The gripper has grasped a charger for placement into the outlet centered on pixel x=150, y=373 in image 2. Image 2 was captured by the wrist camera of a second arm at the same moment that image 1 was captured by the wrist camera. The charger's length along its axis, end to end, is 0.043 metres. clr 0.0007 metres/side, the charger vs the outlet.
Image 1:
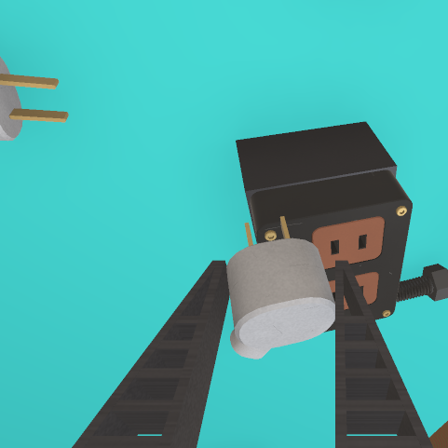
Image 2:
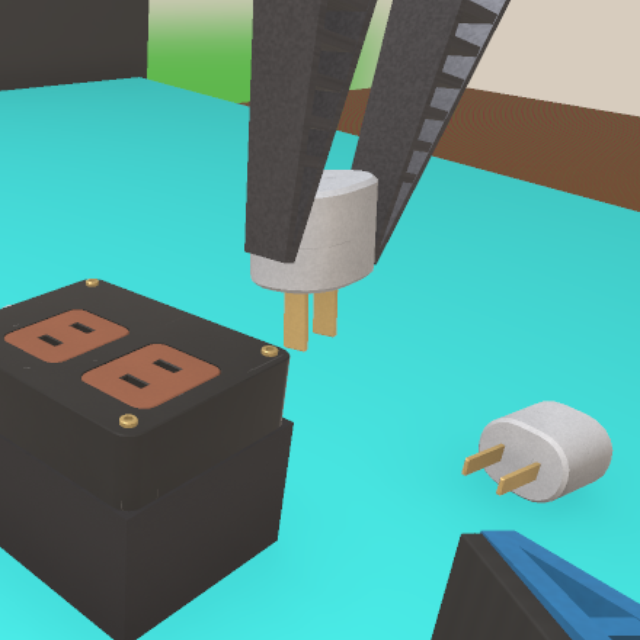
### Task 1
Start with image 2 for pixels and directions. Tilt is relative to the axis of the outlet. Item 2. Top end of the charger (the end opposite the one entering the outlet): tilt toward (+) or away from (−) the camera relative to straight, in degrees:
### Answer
-4°
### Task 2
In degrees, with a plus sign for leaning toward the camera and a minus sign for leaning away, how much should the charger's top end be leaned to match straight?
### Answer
+4°
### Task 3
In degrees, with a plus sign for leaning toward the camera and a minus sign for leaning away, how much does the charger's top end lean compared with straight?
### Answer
-4°
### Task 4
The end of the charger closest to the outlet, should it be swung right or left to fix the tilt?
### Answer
It should be swung left.
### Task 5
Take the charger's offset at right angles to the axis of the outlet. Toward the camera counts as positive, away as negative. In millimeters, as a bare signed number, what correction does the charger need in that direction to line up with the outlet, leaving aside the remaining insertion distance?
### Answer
12
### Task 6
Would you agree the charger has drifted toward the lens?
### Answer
No
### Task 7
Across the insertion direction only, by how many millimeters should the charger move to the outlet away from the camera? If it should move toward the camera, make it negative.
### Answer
-12 mm
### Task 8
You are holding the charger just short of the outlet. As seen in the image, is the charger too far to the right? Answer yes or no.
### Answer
Yes
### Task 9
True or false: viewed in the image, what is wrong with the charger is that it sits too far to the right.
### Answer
True
